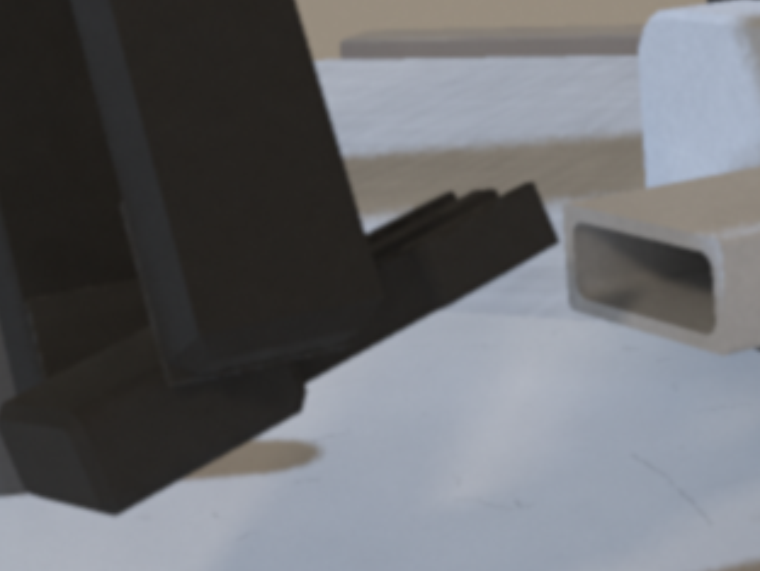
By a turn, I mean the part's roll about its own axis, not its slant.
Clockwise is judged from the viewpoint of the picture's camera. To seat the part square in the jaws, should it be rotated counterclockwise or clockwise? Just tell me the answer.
counterclockwise

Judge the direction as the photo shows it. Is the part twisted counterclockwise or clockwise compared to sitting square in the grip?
clockwise

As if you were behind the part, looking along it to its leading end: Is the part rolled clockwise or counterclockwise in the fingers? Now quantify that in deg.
15° clockwise

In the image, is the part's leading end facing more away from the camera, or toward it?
away
